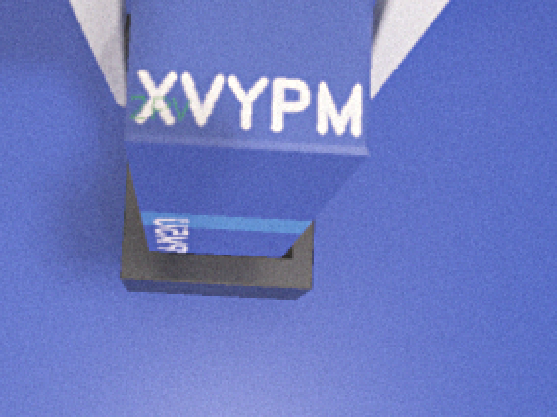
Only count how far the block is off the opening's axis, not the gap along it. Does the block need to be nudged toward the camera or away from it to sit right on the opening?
Away from it
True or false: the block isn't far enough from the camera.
True
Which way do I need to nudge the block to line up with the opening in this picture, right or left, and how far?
Right, 4.6 mm
